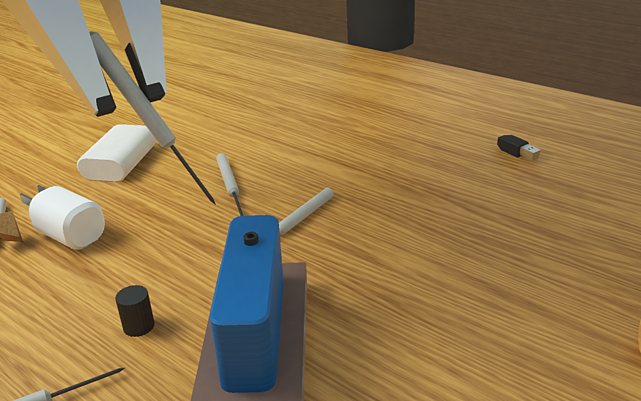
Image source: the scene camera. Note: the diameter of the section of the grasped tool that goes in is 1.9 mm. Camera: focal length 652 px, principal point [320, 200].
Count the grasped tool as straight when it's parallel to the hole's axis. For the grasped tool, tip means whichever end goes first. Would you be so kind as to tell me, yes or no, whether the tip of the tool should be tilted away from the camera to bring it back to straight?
Yes
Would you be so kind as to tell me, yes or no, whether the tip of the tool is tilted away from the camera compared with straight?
No
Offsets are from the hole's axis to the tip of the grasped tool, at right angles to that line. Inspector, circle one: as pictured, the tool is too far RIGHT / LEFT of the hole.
Left
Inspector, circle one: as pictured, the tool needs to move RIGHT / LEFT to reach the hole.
Right
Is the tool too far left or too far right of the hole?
left
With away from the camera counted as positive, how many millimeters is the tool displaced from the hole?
8.0 mm
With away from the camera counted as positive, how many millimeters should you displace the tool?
-8.0 mm
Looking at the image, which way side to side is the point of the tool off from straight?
Right
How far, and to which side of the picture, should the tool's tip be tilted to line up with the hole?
29° to the left
